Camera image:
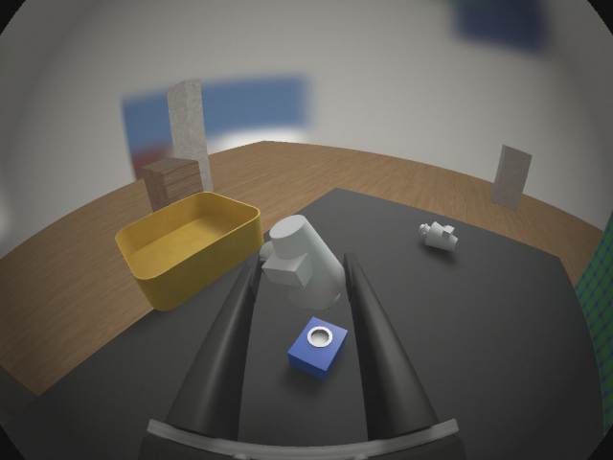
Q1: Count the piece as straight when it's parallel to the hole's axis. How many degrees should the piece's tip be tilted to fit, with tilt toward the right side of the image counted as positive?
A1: -21.0°
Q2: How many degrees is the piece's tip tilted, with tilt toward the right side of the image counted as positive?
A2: 21.0°
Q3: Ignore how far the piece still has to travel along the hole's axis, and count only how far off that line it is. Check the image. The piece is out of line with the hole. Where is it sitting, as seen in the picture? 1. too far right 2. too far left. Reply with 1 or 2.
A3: 1
